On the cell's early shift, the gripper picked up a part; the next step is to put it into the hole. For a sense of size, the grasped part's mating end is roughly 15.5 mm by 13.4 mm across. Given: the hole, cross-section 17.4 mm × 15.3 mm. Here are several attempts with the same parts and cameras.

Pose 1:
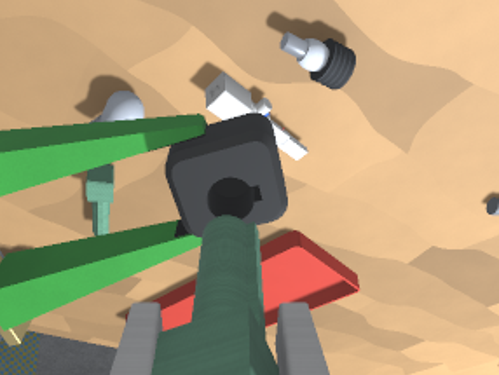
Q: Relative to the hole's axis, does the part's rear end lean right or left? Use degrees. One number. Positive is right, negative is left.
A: -1
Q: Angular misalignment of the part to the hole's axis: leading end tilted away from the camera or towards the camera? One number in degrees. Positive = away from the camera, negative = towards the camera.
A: +3
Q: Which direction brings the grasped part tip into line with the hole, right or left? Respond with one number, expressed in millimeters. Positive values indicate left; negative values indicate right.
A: -0.9
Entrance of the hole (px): (230, 200)

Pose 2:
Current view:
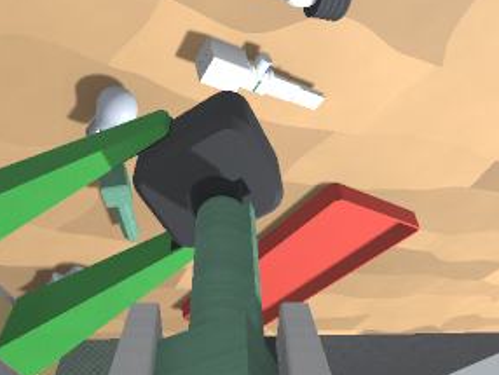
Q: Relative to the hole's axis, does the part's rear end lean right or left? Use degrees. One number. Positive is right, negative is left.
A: 0
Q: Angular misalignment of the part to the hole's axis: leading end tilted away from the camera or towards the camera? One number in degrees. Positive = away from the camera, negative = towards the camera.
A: -1
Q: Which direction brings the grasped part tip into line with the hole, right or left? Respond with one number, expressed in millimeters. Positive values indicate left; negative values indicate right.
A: +1.8
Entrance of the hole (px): (215, 201)

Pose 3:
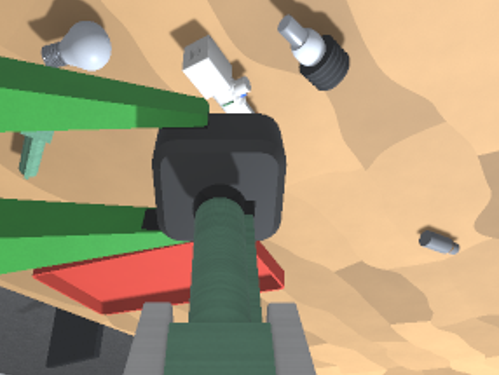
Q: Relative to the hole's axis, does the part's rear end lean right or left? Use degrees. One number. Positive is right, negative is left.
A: 0
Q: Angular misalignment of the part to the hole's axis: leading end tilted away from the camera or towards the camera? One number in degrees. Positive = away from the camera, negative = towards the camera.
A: 0
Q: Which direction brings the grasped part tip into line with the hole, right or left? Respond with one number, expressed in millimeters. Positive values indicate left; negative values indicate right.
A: 0.0
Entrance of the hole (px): (219, 209)
